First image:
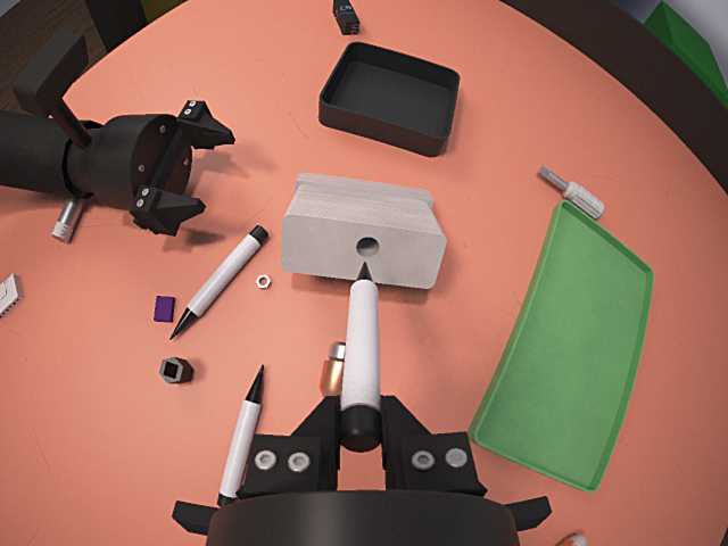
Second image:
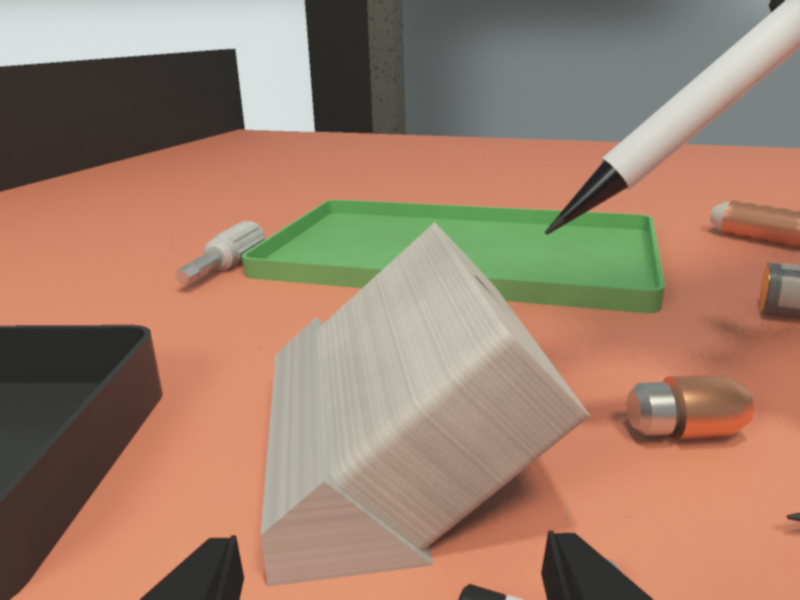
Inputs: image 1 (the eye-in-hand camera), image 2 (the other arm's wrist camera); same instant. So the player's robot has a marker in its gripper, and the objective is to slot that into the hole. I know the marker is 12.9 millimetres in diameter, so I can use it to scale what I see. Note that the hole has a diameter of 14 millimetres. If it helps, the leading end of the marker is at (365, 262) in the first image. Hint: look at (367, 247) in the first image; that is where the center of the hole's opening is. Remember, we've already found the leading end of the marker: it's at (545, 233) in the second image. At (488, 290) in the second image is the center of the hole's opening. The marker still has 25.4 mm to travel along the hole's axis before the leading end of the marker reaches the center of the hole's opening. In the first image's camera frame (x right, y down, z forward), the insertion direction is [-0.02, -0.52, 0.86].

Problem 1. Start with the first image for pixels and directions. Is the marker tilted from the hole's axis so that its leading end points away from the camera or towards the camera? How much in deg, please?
0°
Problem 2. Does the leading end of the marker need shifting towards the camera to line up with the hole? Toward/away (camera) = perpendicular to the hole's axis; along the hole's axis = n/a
No
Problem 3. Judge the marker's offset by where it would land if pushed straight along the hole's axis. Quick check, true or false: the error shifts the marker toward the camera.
True
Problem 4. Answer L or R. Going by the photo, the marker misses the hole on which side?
L
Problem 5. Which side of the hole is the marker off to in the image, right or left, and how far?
Left, 2.0 mm
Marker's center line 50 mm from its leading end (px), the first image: (363, 321)
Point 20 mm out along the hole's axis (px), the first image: (368, 263)
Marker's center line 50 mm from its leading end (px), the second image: (675, 123)
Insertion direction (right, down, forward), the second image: [-0.73, 0.66, 0.17]
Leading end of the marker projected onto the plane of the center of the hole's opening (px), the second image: (484, 287)
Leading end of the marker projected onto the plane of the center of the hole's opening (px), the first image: (364, 241)
